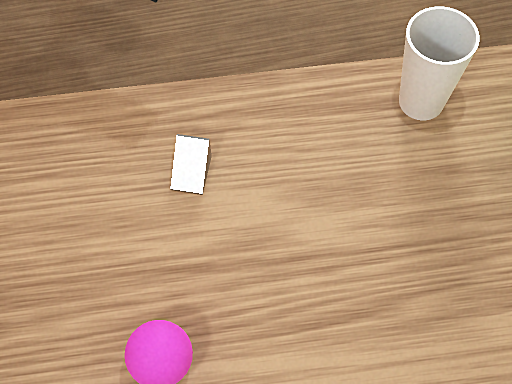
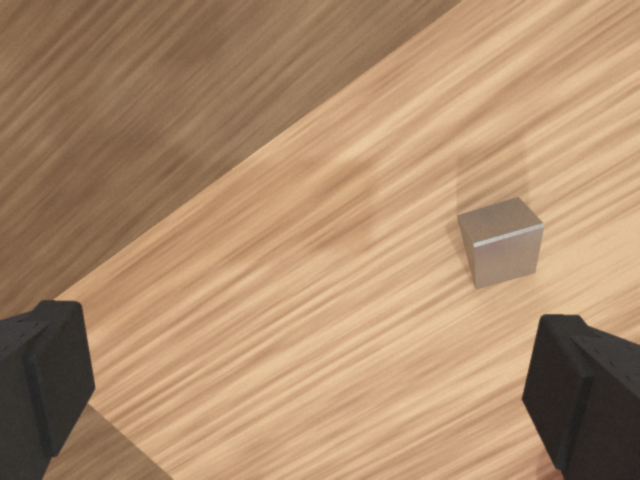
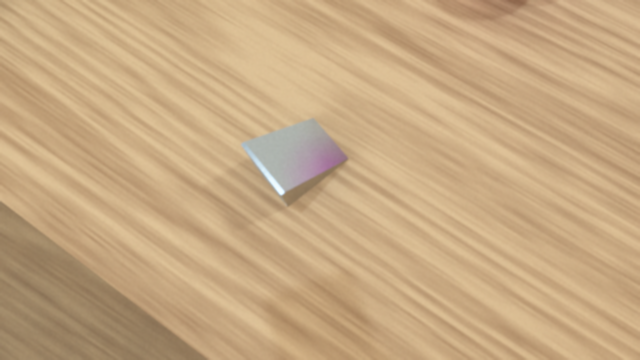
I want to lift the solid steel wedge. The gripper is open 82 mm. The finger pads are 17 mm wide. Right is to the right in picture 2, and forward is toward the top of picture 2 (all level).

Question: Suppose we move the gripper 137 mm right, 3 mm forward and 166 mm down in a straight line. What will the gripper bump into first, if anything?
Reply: Nothing
